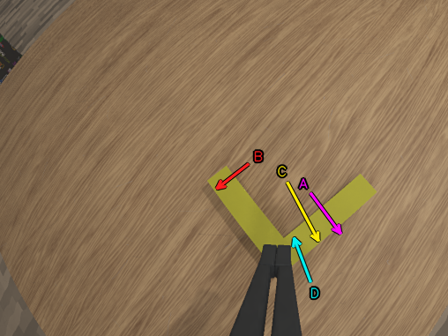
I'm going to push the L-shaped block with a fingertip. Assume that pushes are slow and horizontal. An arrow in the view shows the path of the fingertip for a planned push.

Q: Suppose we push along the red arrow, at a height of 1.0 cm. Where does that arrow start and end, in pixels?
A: From [248, 164] to [217, 188]

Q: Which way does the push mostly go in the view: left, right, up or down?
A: left

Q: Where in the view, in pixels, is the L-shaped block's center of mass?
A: [288, 218]

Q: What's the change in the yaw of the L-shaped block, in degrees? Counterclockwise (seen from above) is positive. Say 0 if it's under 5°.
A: 21
